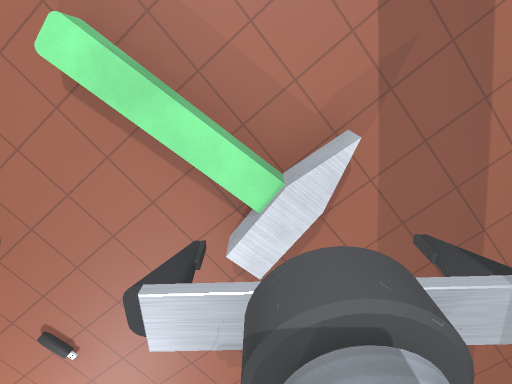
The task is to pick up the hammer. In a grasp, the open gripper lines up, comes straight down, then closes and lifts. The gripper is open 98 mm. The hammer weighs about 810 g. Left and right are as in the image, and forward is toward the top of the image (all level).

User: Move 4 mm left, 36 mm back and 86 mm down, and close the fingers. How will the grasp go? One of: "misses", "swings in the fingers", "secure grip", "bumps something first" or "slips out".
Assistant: swings in the fingers

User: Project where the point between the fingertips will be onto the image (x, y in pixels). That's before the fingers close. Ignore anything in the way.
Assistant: [283, 227]

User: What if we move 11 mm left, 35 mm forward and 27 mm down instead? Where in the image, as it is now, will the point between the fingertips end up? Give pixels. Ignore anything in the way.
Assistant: [283, 155]

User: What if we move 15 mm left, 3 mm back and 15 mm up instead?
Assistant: [279, 264]

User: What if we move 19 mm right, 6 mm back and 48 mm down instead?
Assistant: [327, 212]

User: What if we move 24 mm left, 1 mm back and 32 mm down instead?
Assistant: [258, 214]
